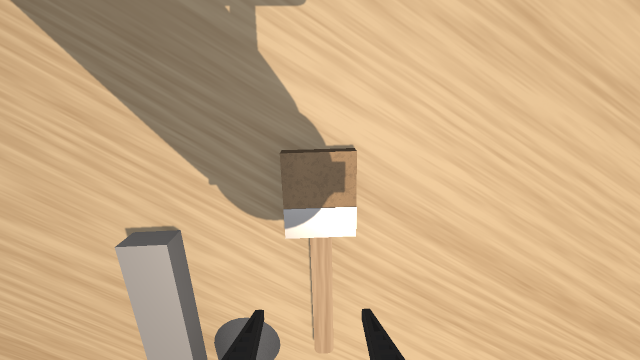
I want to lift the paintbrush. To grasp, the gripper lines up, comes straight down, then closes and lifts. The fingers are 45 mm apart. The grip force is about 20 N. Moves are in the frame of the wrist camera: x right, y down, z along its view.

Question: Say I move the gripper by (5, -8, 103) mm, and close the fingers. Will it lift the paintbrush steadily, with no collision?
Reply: No.
